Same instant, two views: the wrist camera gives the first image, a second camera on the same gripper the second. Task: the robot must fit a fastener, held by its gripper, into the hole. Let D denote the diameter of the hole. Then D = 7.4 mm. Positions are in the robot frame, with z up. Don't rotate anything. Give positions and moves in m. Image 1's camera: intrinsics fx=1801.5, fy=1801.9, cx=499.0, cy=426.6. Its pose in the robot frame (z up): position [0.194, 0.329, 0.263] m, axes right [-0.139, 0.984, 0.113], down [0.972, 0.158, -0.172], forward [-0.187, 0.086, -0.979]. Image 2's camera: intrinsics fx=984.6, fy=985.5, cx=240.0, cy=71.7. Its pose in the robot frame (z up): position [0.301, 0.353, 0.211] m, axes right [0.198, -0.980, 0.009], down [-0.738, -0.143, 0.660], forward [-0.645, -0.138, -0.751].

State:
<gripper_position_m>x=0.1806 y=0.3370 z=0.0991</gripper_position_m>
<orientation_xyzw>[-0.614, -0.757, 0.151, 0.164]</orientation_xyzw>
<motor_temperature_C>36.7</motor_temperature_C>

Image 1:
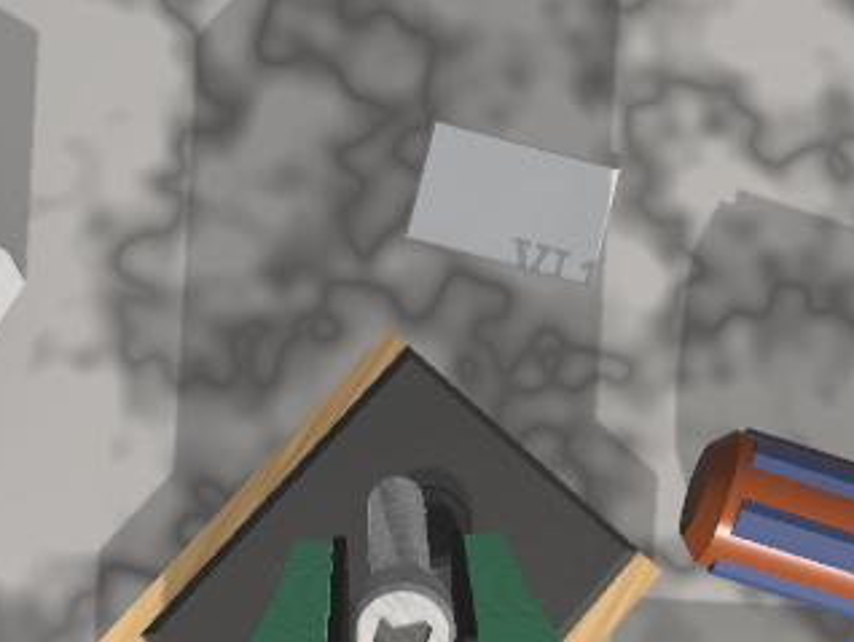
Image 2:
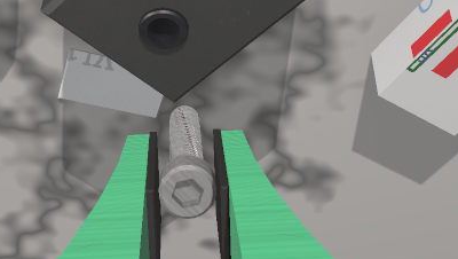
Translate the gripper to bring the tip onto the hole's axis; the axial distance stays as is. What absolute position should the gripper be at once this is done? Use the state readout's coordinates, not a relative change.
x=0.1795 y=0.3424 z=0.0991
